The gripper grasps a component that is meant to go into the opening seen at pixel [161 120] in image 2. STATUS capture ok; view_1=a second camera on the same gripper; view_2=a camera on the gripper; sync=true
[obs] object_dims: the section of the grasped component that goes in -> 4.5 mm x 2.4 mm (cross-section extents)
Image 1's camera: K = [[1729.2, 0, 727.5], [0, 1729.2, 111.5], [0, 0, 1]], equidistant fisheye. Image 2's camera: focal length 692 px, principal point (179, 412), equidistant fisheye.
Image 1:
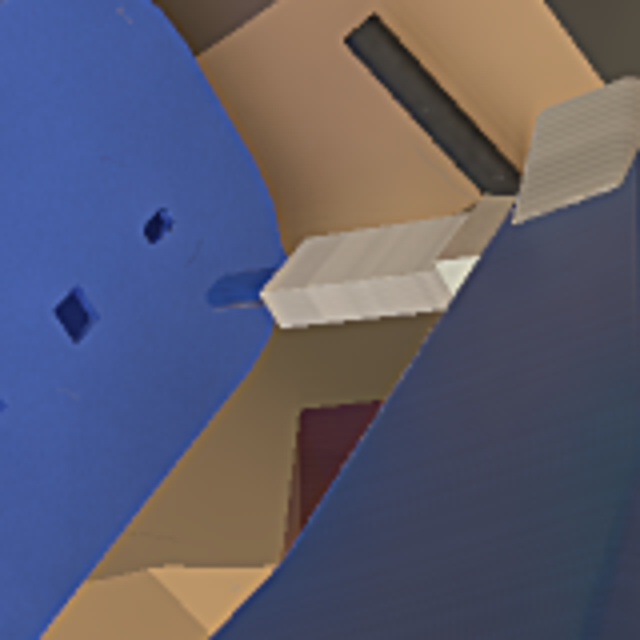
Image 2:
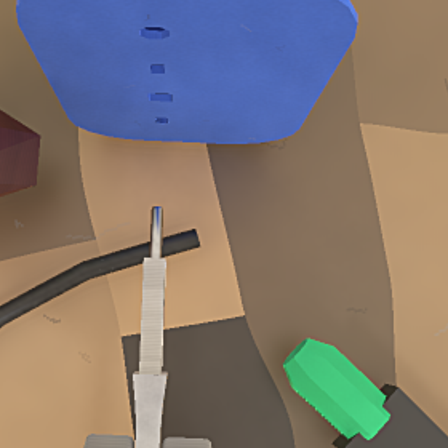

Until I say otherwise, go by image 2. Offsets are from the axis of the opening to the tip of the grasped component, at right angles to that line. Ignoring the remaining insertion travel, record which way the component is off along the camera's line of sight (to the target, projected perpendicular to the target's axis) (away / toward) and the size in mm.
Toward, 16.6 mm
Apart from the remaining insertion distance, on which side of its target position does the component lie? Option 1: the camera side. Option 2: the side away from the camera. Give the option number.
1
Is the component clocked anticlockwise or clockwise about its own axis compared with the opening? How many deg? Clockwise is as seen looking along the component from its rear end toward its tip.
Hard to tell from this view: probably between 25° clockwise and 5° anticlockwise. A closer look or another angle would help.
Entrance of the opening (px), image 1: (158, 225)
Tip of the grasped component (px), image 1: (218, 292)
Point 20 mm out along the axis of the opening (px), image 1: (279, 205)
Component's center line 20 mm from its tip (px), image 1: (364, 273)
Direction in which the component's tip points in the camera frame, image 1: [-0.86, 0.15, 0.49]
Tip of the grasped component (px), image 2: (157, 207)
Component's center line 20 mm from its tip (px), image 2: (153, 306)
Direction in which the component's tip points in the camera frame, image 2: [0.04, -0.99, -0.12]
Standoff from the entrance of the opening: 23.8 mm
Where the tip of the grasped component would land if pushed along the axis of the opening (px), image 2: (163, 97)
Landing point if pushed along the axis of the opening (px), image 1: (72, 310)
